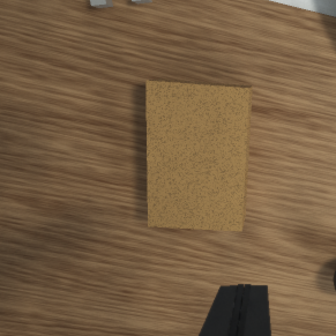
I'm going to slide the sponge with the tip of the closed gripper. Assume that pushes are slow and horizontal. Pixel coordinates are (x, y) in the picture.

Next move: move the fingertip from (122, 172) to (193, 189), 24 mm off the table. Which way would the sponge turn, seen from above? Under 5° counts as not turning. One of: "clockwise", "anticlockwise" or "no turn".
anticlockwise
